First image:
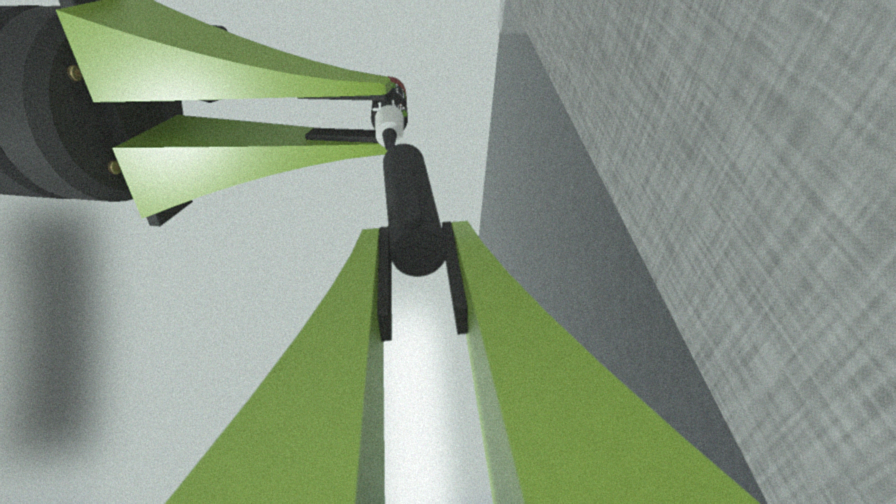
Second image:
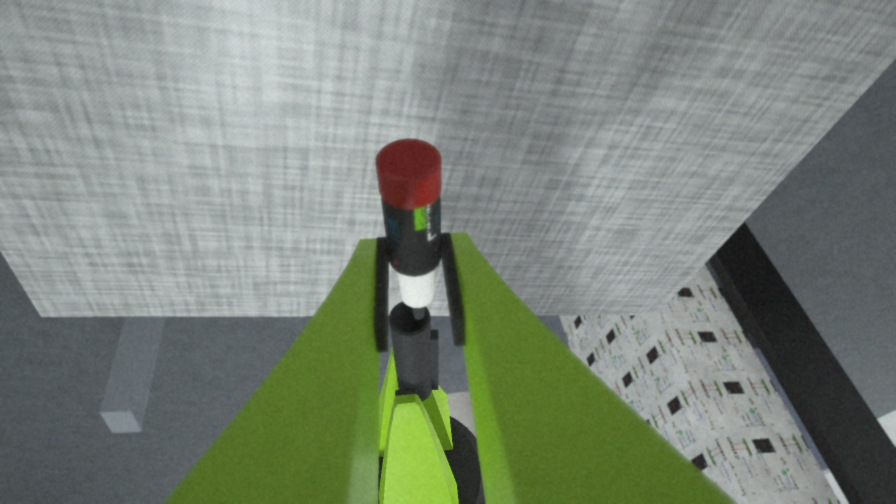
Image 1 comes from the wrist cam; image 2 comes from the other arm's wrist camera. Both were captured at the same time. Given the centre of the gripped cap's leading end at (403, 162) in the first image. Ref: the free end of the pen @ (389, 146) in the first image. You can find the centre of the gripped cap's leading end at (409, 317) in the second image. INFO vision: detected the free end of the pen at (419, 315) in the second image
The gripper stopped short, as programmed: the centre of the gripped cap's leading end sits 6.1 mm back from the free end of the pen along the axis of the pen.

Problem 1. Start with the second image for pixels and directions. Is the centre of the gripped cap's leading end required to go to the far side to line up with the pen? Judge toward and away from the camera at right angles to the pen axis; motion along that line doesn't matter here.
No
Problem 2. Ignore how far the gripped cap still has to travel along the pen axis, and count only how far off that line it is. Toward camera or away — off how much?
3.7 mm away from the camera.
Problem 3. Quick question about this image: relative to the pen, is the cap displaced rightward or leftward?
It's displaced leftward.
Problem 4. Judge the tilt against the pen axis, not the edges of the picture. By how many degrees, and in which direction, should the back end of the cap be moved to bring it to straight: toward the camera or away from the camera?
2.5°, toward the camera
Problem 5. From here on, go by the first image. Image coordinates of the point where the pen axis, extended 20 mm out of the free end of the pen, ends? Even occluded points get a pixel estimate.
(389, 175)
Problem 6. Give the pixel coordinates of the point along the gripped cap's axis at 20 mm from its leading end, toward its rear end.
(409, 194)
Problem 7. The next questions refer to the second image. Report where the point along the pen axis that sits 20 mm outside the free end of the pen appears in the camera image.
(421, 352)
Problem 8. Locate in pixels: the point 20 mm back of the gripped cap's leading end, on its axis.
(412, 350)
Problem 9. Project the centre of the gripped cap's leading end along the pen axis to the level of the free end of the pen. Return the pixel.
(408, 304)
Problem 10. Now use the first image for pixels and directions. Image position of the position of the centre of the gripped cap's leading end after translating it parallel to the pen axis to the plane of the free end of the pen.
(403, 154)
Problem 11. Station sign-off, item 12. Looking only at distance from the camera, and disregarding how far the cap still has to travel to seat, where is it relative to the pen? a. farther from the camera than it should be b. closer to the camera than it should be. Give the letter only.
a
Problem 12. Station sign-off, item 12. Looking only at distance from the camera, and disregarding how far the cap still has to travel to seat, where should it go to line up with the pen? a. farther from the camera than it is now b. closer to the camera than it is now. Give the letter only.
b
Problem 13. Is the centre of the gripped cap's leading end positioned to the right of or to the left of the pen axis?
Right
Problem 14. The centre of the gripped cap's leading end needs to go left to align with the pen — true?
Yes
